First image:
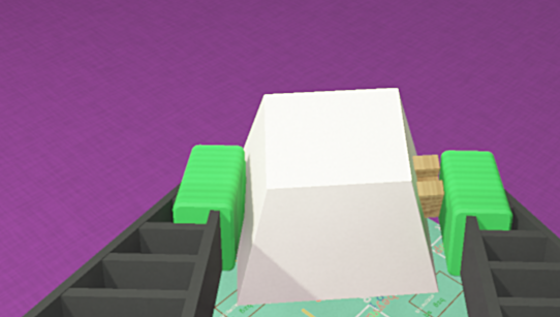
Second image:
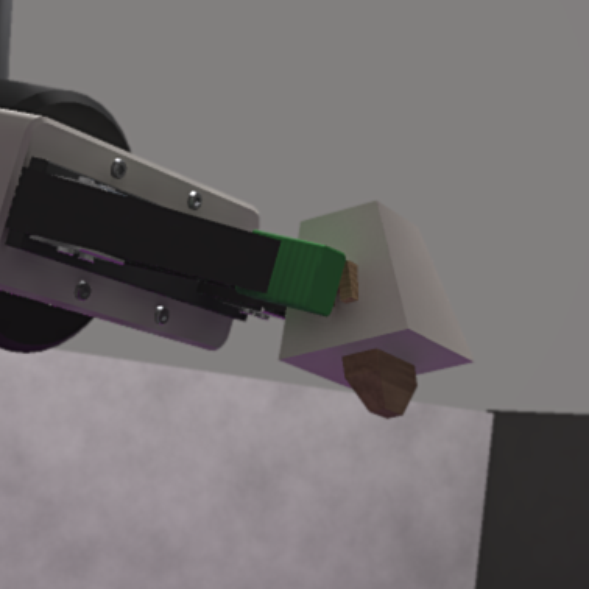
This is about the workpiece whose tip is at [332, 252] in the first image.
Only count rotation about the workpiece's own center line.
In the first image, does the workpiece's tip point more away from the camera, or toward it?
away
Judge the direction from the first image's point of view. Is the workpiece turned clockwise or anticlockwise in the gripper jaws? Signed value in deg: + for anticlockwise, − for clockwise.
5
